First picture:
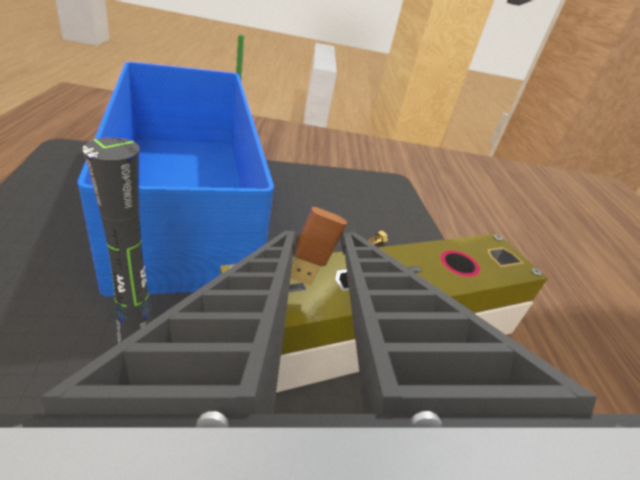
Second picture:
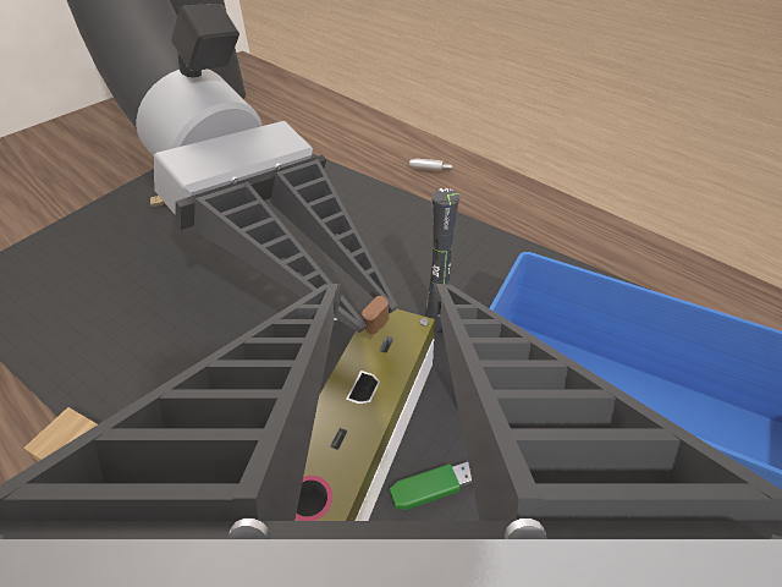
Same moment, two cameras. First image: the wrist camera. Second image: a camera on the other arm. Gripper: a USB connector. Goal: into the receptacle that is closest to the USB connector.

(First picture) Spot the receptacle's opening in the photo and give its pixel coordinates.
(292, 287)
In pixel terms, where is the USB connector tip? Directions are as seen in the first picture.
(299, 279)
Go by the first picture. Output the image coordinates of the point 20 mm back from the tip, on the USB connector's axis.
(315, 244)
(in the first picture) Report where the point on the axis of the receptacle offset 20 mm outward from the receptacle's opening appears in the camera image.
(298, 257)
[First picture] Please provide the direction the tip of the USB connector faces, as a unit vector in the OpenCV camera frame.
[-0.40, 0.84, 0.36]
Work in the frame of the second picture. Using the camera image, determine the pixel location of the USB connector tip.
(377, 330)
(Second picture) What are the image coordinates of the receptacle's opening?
(386, 344)
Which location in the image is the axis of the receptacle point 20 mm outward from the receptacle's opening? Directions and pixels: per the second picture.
(385, 324)
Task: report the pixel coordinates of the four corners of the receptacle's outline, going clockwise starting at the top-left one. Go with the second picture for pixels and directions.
(386, 336), (393, 338), (386, 352), (379, 350)
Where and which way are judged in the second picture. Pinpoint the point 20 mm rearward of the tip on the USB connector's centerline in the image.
(376, 318)
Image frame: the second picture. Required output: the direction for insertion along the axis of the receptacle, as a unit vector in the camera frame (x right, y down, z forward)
[0.02, 0.70, 0.71]
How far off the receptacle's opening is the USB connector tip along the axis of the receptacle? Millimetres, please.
11.4 mm
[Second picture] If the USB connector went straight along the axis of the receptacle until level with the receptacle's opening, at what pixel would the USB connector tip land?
(378, 341)
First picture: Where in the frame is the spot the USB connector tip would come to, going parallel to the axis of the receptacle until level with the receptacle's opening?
(295, 296)
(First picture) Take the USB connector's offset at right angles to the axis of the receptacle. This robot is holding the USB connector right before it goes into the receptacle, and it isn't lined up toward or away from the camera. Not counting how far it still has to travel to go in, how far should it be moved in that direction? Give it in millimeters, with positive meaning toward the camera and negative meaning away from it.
-5.3 mm
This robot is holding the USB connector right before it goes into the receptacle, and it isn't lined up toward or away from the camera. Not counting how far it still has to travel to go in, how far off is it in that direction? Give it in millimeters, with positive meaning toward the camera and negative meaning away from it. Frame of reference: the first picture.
+5.3 mm
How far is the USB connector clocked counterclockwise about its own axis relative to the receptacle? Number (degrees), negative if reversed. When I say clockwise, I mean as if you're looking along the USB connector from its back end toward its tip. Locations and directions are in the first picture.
-20.9
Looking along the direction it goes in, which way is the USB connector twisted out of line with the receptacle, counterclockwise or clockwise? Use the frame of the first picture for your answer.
It's twisted 20.9° clockwise out of line.
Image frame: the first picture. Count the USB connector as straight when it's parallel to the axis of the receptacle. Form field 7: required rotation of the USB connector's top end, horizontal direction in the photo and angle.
Left, 12.7°
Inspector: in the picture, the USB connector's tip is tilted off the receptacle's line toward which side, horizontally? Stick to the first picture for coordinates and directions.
Left
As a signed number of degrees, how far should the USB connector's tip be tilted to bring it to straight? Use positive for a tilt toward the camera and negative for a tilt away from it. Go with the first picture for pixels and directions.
-13.7°
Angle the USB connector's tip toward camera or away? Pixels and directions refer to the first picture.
away
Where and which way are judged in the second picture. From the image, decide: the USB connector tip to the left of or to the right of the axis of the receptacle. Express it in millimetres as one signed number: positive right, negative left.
-5.1
